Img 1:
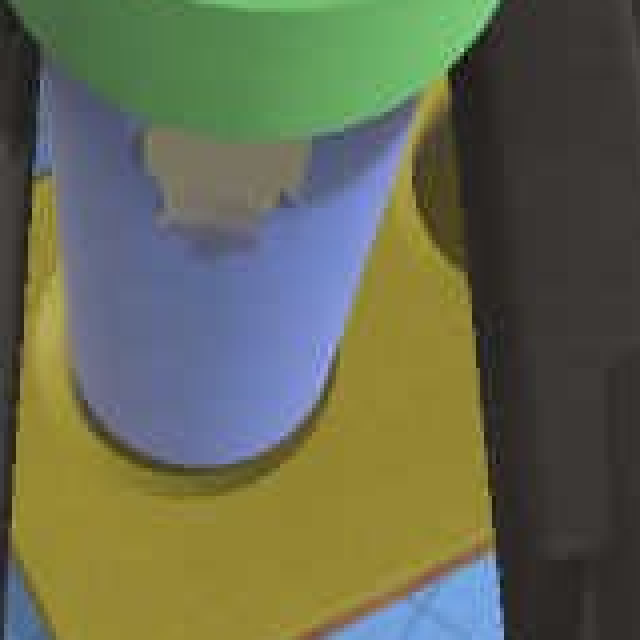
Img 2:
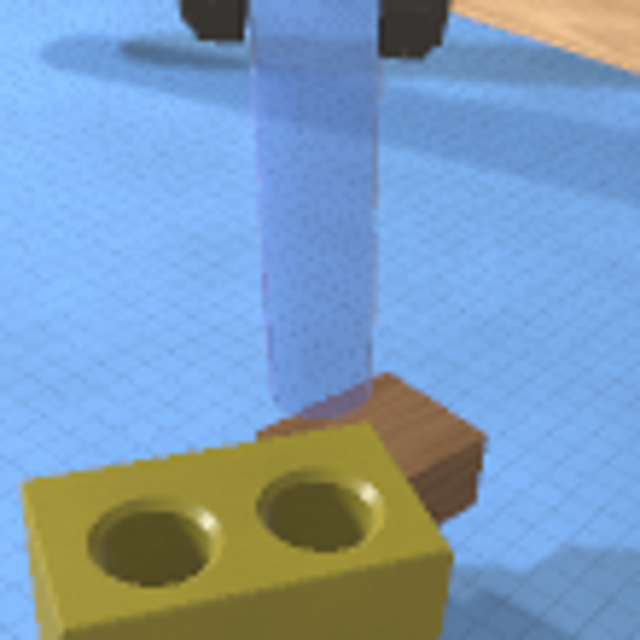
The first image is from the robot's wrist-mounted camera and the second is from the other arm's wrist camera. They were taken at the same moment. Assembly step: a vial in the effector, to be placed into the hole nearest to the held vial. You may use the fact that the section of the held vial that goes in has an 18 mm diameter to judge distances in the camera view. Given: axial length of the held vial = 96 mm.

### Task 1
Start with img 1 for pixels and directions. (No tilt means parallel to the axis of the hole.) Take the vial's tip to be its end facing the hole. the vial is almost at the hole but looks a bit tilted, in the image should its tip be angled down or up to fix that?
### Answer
its tip should be angled up.
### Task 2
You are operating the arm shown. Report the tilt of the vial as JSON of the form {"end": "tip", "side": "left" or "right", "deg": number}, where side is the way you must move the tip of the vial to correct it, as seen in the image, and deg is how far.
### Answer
{"end": "tip", "side": "right", "deg": 3.3}
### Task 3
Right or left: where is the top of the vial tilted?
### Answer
right
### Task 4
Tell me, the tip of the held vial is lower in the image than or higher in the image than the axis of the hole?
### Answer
Lower
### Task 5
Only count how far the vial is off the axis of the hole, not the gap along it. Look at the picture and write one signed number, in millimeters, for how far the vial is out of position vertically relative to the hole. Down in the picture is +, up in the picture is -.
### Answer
+2.4 mm
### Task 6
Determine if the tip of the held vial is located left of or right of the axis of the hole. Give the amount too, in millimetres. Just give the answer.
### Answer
Right, 2.0 mm
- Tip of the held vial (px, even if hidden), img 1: [201, 338]
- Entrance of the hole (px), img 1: [187, 344]
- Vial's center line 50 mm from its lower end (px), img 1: [226, 119]
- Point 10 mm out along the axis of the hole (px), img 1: [181, 329]
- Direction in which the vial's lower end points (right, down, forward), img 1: [-0.05, 0.33, 0.94]
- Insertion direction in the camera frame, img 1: [0.01, 0.23, 0.97]
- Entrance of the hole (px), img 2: [321, 508]
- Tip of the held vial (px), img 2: [320, 388]
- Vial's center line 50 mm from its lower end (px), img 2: [316, 123]
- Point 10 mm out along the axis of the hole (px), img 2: [324, 465]
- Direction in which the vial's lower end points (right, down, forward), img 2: [-0.01, 0.72, 0.69]
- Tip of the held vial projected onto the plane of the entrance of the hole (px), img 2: [312, 499]
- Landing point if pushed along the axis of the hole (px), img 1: [211, 375]
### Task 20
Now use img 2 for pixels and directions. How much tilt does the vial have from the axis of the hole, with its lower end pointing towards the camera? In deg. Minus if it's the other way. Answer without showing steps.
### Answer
-5.9
